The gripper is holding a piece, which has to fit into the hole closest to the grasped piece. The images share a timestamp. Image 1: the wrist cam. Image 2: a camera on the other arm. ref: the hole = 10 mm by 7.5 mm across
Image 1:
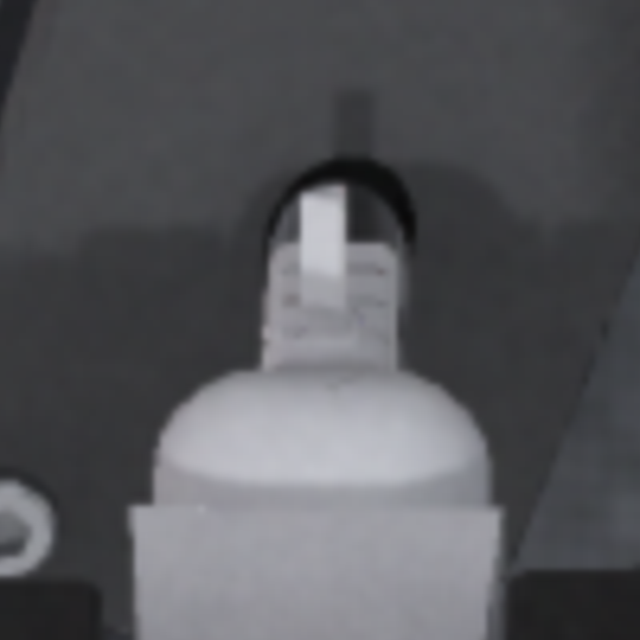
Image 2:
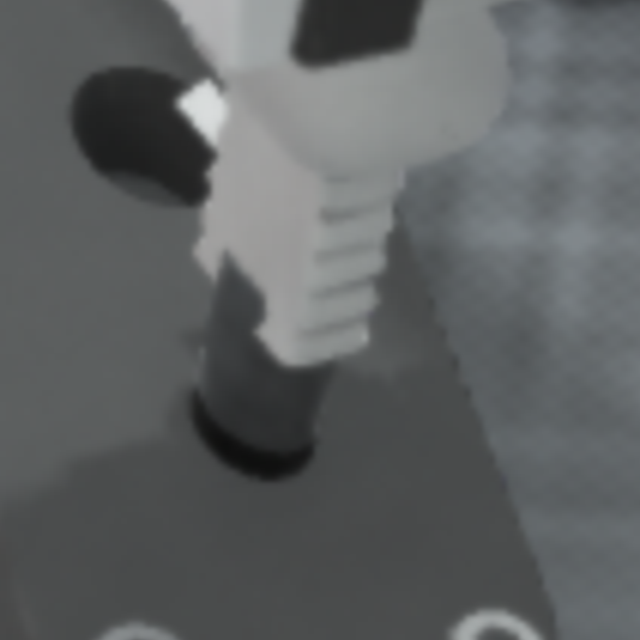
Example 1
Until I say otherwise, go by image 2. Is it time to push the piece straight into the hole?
No. Swing the piece's tail end 2 degrees away from the camera, pivoting on its leading end. Turn it 18 degrees clockwise, as seen from its tail end. Then slide it straight in.
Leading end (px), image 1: (338, 258)
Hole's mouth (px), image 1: (338, 242)
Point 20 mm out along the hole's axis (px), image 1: (346, 445)
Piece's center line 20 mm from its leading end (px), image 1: (328, 470)
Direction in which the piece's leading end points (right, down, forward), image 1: [0.01, -0.44, 0.90]
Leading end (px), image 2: (258, 402)
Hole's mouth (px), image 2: (252, 423)
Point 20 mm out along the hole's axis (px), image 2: (316, 166)
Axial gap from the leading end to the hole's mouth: 2 mm
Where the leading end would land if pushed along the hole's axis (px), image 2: (252, 423)
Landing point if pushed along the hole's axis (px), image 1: (338, 242)
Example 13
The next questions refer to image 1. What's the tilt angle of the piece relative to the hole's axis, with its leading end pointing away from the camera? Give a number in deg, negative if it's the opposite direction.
-1
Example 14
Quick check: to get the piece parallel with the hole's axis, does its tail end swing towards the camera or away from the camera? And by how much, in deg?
1 degree towards
